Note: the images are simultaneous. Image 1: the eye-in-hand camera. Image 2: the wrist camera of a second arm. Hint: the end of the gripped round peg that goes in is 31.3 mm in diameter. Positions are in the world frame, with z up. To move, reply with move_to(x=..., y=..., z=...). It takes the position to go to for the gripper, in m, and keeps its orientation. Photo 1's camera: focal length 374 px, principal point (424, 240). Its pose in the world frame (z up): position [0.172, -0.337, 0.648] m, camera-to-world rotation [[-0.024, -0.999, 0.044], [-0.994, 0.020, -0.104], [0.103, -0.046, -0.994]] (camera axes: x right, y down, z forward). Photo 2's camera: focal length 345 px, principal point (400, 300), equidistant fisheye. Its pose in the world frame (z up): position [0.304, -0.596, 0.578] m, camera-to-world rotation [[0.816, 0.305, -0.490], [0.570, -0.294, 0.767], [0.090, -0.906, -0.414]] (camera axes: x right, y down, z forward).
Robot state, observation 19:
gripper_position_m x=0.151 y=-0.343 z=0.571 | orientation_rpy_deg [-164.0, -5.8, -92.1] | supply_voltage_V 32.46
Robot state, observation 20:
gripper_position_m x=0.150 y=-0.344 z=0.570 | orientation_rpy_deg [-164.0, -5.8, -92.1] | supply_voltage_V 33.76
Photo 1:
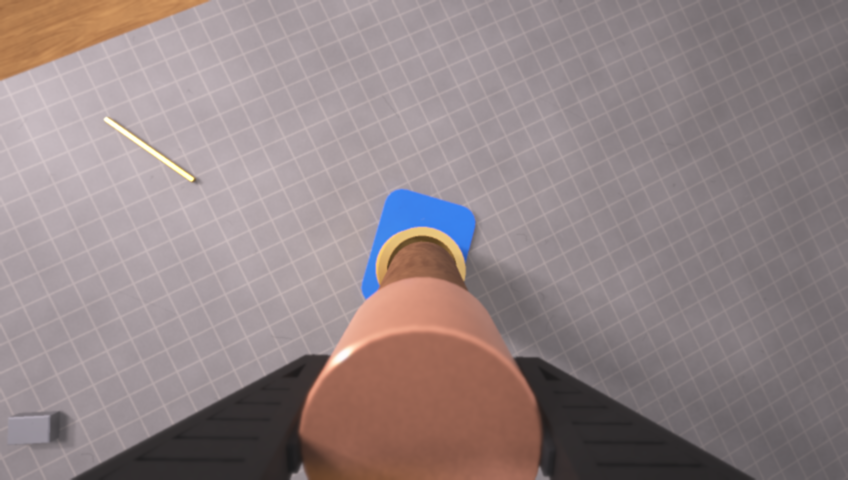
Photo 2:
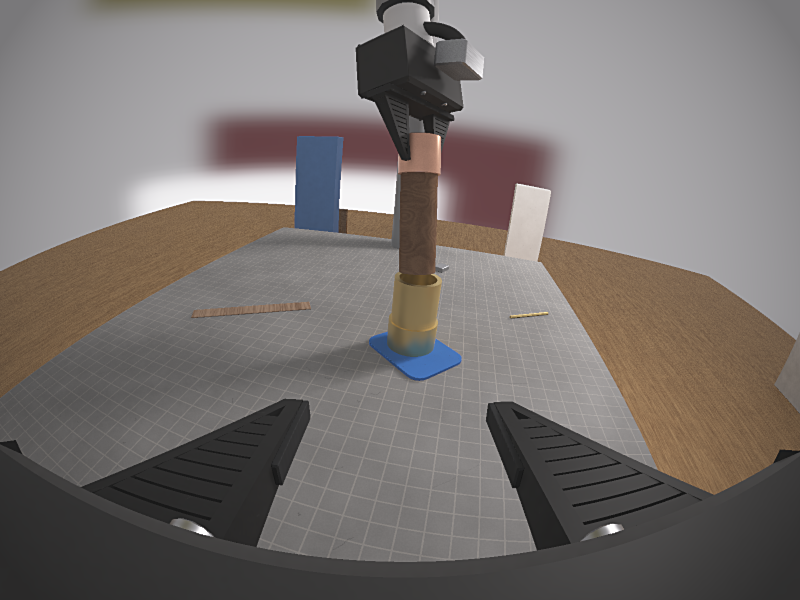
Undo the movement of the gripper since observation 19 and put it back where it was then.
move_to(x=0.151, y=-0.343, z=0.571)
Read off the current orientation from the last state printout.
[-164.0, -5.8, -92.1]
